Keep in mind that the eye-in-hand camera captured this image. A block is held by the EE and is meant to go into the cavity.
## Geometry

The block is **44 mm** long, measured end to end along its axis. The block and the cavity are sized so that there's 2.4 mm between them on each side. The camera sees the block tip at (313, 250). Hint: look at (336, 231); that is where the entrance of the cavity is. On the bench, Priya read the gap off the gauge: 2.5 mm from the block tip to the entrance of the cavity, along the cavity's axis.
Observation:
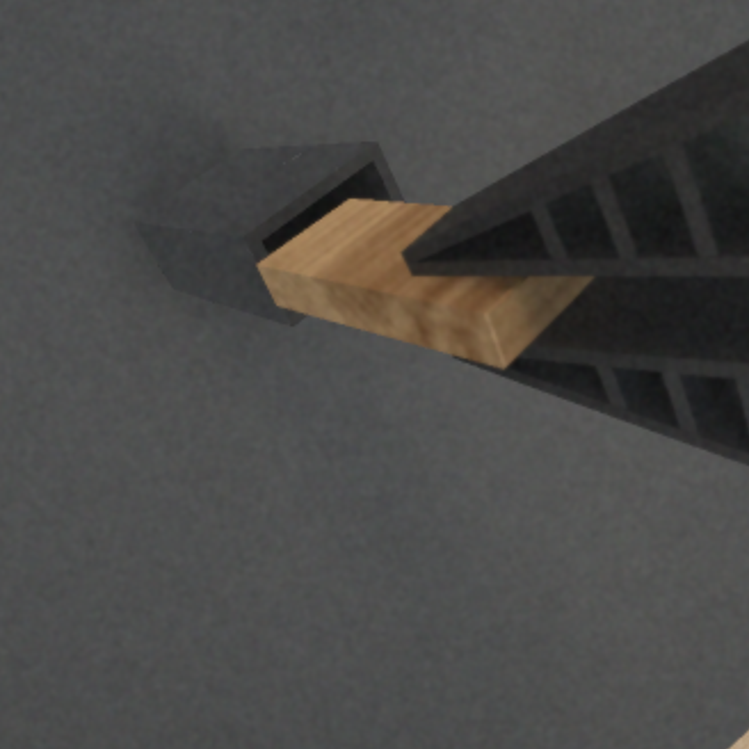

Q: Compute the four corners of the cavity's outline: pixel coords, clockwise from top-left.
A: (261, 241), (373, 160), (402, 223), (297, 306)
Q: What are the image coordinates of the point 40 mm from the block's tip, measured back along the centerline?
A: (522, 285)
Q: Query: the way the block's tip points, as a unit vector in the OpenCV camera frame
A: [-0.65, -0.13, 0.75]
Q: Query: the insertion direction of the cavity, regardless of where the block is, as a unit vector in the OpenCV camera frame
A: [-0.63, -0.11, 0.77]
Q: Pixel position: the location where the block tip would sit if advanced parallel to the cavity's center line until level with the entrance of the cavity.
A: (304, 249)
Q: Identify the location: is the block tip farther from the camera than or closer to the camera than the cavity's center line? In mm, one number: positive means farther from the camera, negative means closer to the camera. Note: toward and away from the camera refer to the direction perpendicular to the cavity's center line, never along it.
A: -5.3
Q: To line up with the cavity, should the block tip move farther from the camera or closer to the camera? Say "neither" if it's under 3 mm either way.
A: farther
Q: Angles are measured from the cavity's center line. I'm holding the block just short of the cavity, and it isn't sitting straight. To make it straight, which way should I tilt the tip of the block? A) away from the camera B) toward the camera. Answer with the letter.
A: A
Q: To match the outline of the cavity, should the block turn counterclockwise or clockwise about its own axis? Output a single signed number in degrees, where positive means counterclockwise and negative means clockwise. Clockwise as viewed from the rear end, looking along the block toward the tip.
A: 2
